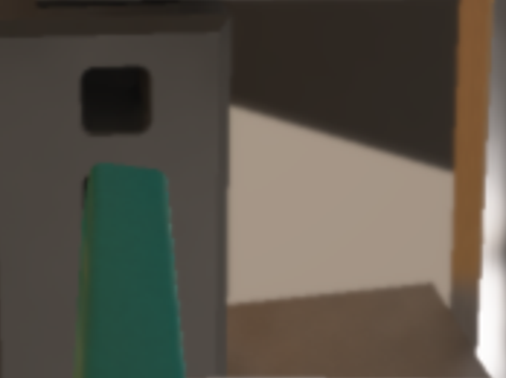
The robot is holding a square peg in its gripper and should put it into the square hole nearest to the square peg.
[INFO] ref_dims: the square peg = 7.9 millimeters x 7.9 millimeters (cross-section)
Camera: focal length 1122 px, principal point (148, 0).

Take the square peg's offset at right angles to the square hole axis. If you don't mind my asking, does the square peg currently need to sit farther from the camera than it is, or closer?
closer
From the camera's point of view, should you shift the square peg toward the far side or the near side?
The near side
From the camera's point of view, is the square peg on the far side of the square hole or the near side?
The far side
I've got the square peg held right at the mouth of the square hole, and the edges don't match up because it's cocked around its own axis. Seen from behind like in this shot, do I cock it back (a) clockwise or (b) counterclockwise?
b
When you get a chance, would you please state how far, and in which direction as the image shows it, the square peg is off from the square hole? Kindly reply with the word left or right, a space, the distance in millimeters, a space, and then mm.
left 1 mm
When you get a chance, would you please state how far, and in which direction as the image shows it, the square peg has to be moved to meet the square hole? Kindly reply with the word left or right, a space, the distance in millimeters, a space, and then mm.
right 1 mm
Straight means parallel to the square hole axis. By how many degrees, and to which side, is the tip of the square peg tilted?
4° to the right
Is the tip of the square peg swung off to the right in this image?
Yes.
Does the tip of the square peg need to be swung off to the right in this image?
No.
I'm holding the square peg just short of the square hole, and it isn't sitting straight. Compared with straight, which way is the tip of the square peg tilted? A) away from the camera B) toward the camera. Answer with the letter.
B
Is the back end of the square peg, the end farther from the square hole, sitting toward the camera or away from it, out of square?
Away from it
